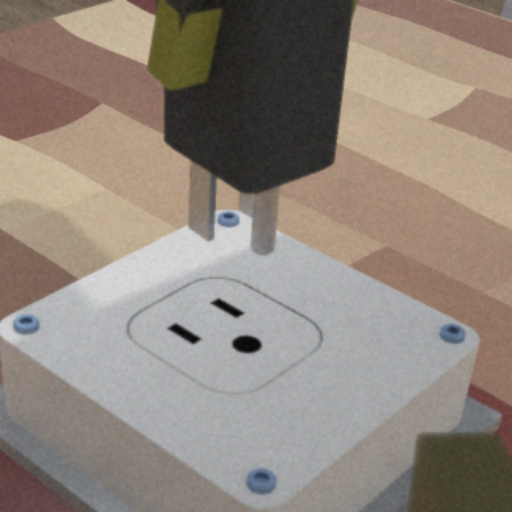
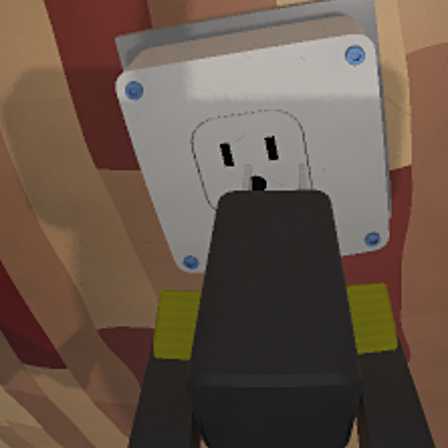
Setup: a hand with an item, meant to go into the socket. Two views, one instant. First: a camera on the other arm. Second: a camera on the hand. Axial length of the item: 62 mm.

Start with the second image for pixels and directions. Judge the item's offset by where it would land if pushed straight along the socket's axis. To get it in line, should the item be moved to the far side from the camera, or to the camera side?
To the far side from the camera, 4 mm.
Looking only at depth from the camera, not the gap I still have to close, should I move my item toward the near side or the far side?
Toward the far side.
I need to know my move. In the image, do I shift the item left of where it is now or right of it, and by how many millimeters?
Left of it, 6 mm
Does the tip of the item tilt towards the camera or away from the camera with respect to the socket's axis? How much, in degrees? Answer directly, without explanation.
0 degrees
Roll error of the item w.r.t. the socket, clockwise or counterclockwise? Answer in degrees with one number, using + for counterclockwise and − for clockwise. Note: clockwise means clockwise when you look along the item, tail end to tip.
-9
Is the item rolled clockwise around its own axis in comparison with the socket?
yes
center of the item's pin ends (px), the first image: (242, 236)
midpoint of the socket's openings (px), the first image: (224, 331)
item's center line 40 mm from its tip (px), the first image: (255, 36)
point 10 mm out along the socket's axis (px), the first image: (227, 290)
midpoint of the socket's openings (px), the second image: (252, 167)
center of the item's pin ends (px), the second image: (275, 192)
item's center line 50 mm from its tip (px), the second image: (275, 364)
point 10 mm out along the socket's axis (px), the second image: (251, 187)
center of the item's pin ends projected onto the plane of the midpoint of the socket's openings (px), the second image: (275, 155)
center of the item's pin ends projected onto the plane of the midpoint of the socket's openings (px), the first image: (238, 311)
